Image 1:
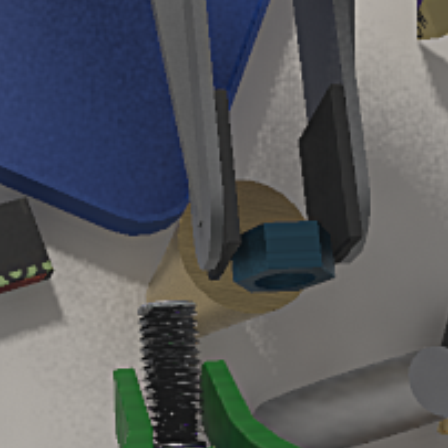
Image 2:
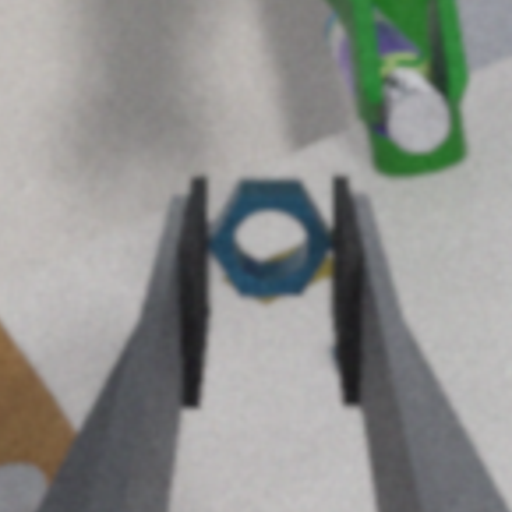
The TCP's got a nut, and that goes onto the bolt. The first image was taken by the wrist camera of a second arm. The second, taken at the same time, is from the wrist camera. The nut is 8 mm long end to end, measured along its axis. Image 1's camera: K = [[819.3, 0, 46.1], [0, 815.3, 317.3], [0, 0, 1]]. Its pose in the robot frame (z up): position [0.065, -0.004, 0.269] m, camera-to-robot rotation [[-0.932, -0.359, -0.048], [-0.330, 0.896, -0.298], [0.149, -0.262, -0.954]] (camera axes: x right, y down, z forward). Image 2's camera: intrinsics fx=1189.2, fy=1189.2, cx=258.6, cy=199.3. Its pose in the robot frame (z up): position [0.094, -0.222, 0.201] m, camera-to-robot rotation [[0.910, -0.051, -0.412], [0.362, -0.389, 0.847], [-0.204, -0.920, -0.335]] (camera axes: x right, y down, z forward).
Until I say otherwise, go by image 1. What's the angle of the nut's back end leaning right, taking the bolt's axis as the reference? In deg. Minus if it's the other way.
0
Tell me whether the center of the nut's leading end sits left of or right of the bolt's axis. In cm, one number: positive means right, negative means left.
+2.01
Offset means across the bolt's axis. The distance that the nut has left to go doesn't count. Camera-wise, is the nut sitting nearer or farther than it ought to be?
farther
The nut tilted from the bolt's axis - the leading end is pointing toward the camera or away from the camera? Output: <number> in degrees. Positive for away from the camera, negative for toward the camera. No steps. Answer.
-4
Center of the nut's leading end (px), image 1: [284, 280]
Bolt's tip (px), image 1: [166, 305]
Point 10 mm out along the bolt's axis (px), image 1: [162, 246]
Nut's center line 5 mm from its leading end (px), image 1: [281, 254]
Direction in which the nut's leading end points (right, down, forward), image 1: [0.03, 0.97, -0.24]
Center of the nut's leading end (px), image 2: [270, 227]
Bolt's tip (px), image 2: [419, 122]
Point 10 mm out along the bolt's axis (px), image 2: [428, 135]
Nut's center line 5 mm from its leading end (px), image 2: [270, 238]
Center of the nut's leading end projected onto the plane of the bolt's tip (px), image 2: [269, 216]
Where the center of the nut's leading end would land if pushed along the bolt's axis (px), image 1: [287, 313]
